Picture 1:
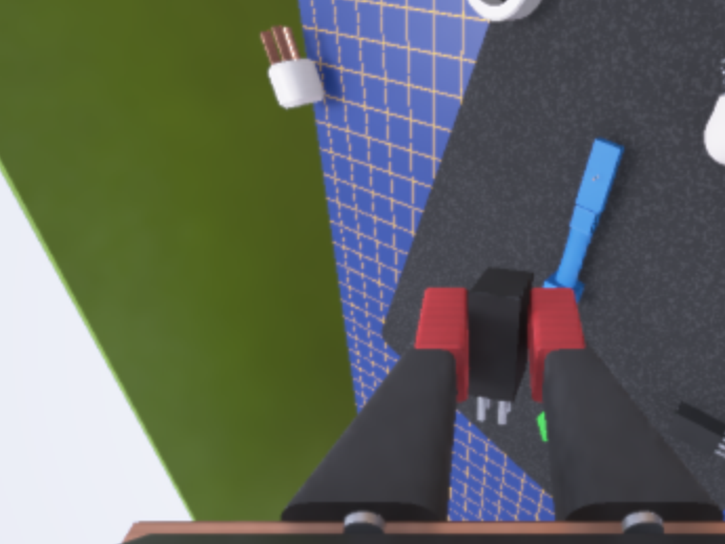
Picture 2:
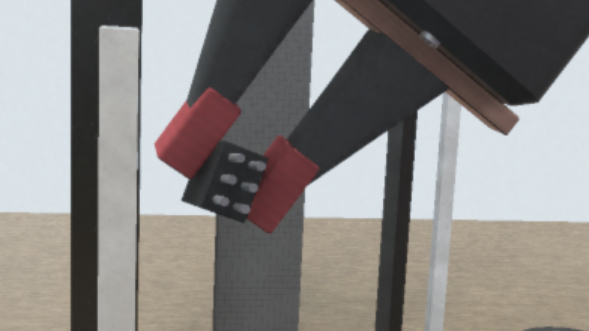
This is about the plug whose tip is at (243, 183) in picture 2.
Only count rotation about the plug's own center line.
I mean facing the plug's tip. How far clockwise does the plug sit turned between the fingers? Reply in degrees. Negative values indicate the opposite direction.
-13.8
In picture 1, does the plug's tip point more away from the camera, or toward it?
Away
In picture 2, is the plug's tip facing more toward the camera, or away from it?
Toward
